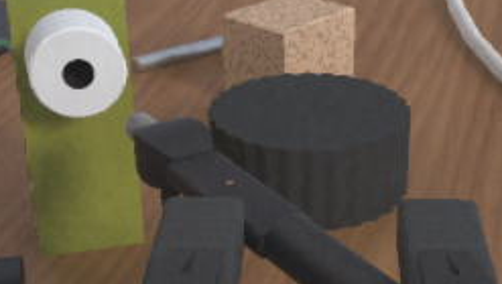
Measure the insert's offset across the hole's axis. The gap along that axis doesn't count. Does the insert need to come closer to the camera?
Yes.
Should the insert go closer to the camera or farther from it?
Closer
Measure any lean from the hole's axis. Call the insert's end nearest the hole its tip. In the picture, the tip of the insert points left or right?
left
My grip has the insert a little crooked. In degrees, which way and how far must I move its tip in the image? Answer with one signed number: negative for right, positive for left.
-17°
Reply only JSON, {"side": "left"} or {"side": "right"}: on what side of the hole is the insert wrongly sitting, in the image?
{"side": "right"}
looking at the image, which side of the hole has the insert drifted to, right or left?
right
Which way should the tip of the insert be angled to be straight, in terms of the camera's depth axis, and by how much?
Away from the camera, 5°
